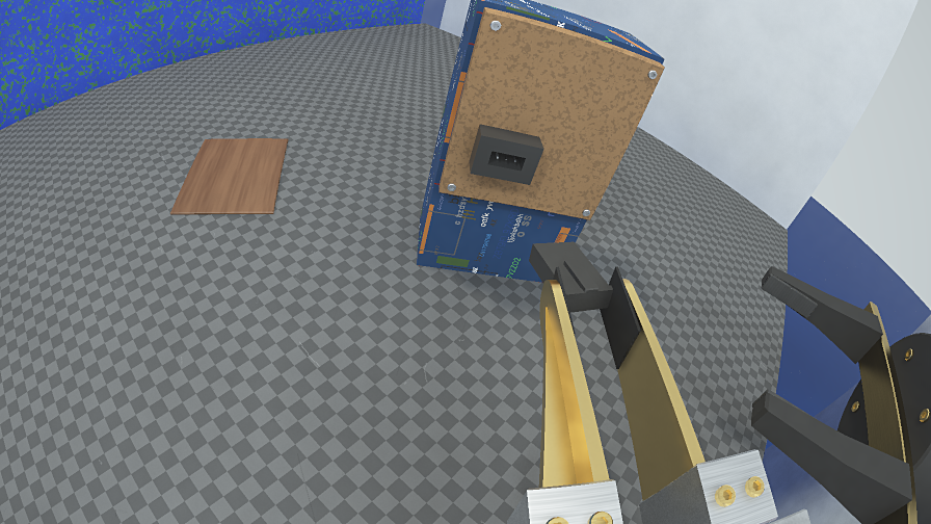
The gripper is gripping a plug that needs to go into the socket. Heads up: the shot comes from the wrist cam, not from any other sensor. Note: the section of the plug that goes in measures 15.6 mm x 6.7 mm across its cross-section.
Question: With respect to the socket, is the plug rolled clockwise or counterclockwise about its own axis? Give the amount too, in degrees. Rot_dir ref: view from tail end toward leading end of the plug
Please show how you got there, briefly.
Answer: Across its leading end, its midline runs from (530, 251) to (571, 249)
Matched to the socket, that would run from (530, 249) to (570, 251)
So it's rolled about 5° counterclockwise
So: counterclockwise, 5°
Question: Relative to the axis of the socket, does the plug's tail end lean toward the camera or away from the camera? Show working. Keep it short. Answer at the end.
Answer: Leading end at (551, 250)
20 mm back along its center line: (578, 287)
If it were straight, that would be at (562, 295)
The difference has a component of 2.6 px toward the camera
At about 2.09 px/mm, that's 2.6 / 2.09 = 1.2 mm
Its tail end leans asin(1.2 / 20) = 3° that way, so its leading end points away from the camera
So: toward
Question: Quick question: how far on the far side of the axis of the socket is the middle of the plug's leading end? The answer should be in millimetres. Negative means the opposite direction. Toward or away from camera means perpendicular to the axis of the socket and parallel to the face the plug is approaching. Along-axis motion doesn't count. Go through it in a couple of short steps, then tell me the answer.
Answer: Leading end at (551, 250), socket at (506, 161)
Gap along the axis ≈ 64.2 mm
Pushed straight in, it lands at (524, 153)
Its miss has a component of 3.3 px toward the camera
Scale that way ≈ 1.86 px/mm
Offset = 3.3 / 1.86 = 1.8 mm
So: -1.8
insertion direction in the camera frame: [-0.03, -0.70, 0.71]
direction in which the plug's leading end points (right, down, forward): [-0.26, -0.58, 0.77]
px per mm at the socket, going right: 2.2
